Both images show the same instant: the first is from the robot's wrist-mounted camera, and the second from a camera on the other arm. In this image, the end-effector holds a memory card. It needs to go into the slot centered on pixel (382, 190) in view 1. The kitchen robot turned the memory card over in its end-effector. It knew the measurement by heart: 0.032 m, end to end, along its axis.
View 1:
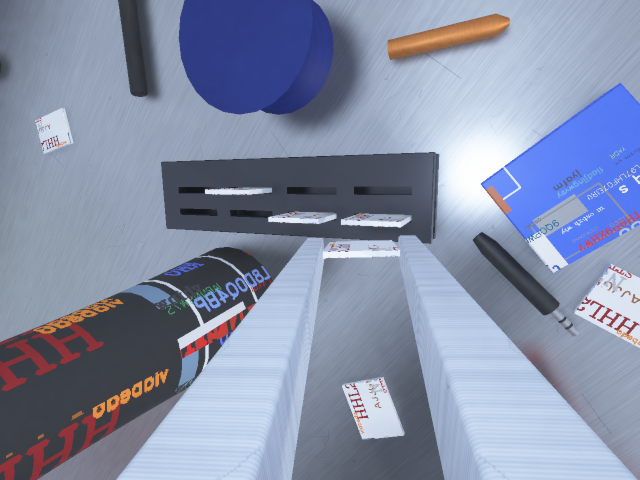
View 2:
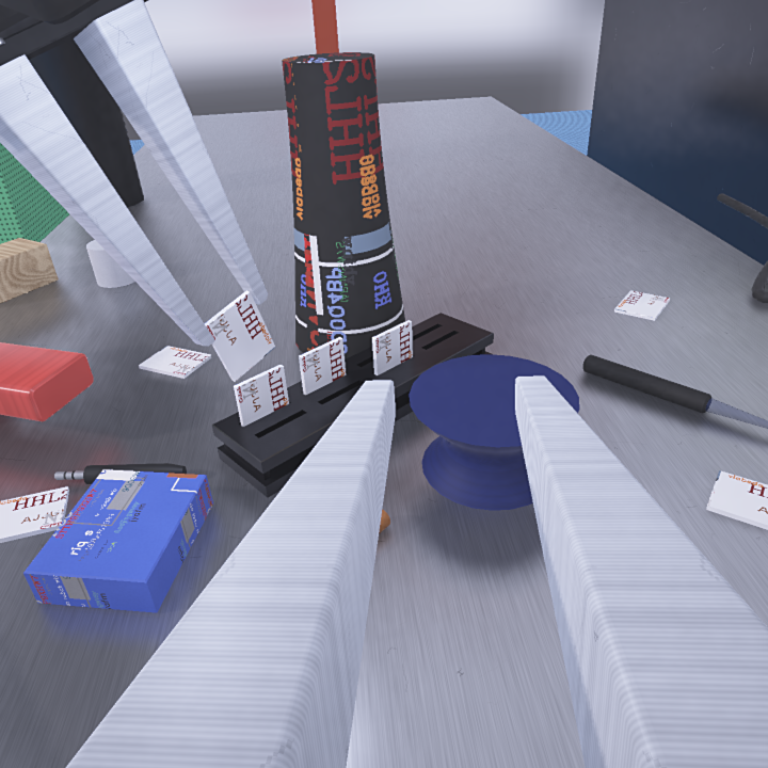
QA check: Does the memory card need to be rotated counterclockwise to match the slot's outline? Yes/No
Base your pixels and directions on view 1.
No
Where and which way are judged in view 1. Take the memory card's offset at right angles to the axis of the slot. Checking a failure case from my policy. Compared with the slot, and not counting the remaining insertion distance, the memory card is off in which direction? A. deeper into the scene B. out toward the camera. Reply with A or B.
A
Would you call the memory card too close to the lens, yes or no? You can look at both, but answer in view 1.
No
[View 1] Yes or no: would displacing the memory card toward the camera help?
Yes
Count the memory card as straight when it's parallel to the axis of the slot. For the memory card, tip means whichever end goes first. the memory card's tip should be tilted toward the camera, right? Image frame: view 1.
yes
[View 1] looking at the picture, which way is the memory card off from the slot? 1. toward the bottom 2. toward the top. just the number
1
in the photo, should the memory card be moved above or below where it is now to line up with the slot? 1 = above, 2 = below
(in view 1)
1
